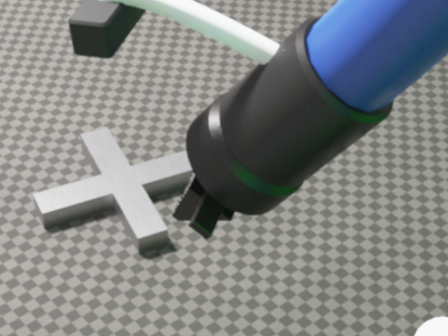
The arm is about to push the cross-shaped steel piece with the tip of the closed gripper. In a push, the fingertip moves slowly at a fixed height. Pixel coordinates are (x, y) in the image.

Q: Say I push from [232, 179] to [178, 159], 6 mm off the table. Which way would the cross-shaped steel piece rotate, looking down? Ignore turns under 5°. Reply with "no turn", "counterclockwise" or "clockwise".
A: counterclockwise
